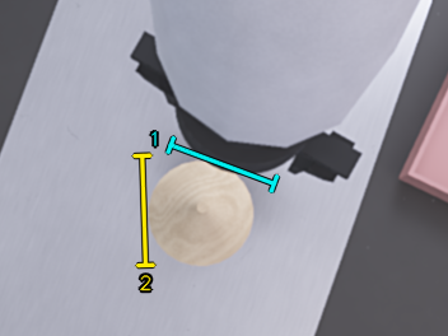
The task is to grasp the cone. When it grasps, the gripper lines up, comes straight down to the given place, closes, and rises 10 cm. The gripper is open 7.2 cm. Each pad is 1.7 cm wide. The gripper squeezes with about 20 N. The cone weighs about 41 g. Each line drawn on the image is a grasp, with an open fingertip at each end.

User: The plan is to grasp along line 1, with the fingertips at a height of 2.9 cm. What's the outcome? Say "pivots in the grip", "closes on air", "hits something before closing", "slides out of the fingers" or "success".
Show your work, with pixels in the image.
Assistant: Open fingertips: [170, 145] and [274, 183]
Way in: clear.
Between the pads: nothing. They close 0.9 cm to the side of it.
Answer: closes on air
